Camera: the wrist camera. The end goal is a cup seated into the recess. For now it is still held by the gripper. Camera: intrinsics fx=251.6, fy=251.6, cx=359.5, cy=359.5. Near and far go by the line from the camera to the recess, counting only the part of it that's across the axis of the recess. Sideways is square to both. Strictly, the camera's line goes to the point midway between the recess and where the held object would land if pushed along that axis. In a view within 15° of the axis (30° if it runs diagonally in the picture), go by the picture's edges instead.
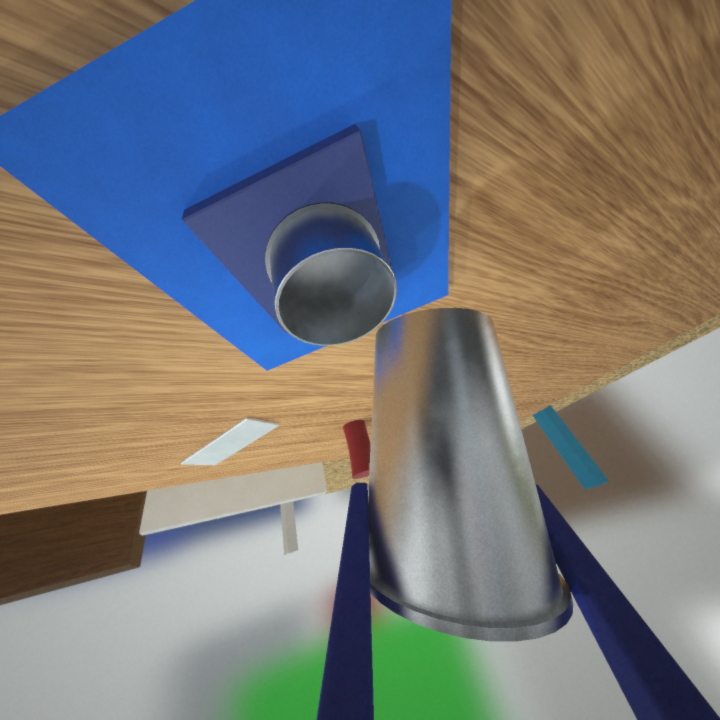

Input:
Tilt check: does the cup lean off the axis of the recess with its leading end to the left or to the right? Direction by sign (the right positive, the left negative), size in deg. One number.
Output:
20
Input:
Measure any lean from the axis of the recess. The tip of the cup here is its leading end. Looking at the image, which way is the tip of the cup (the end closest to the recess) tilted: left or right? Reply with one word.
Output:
right
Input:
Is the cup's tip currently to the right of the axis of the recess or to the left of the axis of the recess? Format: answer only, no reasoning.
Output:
Right
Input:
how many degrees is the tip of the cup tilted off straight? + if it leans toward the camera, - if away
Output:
+12°
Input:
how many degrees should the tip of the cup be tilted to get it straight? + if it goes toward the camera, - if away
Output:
-12°
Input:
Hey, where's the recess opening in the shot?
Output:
[339, 306]
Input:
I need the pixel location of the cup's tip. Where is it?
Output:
[431, 335]
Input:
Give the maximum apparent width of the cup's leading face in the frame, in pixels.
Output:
119
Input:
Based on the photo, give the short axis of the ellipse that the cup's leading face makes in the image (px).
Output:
44
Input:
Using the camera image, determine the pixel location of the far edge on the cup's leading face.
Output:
[435, 353]
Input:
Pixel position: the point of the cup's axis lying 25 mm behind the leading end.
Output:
[437, 402]
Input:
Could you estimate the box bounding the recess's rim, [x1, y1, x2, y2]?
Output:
[279, 252, 393, 344]
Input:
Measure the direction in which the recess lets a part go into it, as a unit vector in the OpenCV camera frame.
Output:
[-0.26, -0.79, 0.56]
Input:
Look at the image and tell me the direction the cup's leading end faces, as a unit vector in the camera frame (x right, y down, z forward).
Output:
[0.00, -0.95, 0.31]
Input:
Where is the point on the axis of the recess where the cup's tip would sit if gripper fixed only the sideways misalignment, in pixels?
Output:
[355, 356]
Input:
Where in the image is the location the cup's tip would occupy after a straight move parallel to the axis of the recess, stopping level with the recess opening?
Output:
[404, 289]
